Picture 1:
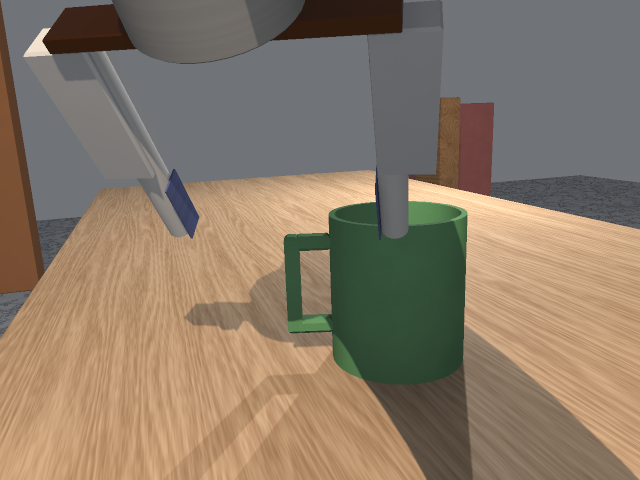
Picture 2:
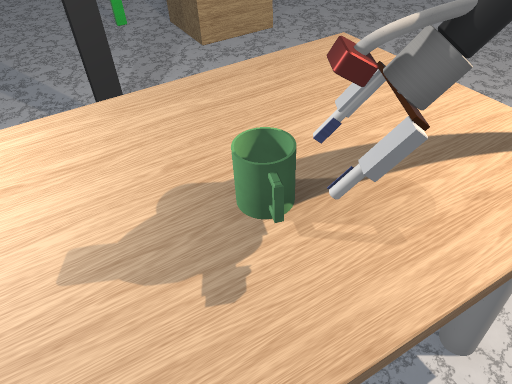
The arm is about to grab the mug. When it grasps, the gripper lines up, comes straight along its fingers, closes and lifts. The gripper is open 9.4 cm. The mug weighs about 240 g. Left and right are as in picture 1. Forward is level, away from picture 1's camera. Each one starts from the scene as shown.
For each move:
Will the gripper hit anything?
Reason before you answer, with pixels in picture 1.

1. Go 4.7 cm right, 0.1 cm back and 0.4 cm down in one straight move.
Path of the gripper's tip: [285, 228] to [378, 233]
Height above the table: 9.7 cm to 9.2 cm
Nothing is in the way.
Answer: No.

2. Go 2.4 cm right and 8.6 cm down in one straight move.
Path of the gripper's tip: [285, 228] to [337, 384]
Height above the table: 9.7 cm to 1.0 cm
Nothing is in the way.
Answer: No.

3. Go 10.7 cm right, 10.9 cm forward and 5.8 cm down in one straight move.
Path of the gripper's tip: [285, 228] to [446, 270]
Height above the table: 9.7 cm to 3.8 cm
After 2.8 cm, a finger hits the mug at [412, 228].
Answer: Yes.

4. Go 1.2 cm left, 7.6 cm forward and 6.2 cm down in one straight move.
Path of the gripper's tip: [285, 228] to [278, 294]
Height above the table: 9.7 cm to 3.5 cm
After 3.0 cm, a finger hits the mug at [386, 241].
Answer: Yes.

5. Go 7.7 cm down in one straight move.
Path of the gripper's tip: [285, 228] to [292, 368]
Height above the table: 9.7 cm to 2.0 cm
Nothing is in the way.
Answer: No.
